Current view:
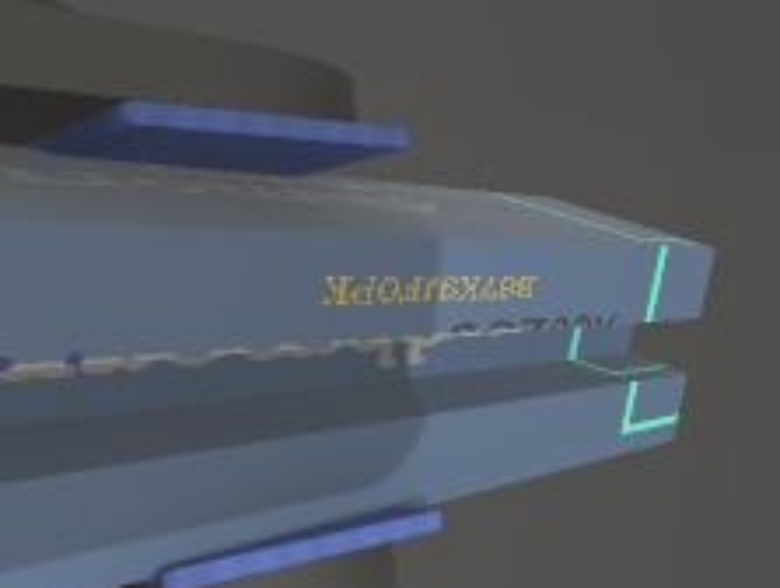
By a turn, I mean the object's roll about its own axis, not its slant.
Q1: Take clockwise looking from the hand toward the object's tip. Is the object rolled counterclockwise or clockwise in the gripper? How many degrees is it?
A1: 19 degrees clockwise

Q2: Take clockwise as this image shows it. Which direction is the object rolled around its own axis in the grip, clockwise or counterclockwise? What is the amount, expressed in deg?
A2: 19 degrees clockwise

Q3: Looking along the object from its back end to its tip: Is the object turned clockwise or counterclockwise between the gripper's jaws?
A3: clockwise
